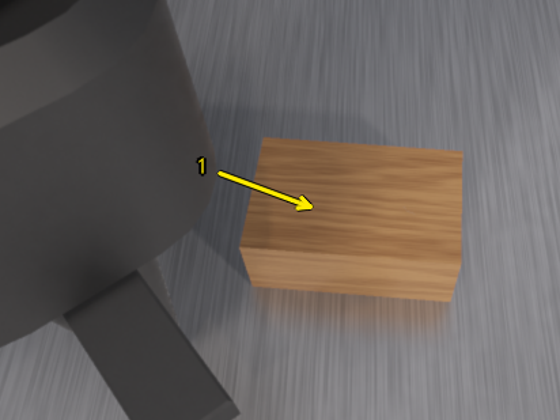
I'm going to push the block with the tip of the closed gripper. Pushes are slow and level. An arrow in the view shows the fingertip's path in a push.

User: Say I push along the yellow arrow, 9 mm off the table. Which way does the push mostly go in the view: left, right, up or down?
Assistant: right

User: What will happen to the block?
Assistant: It slides along with almost no turn.
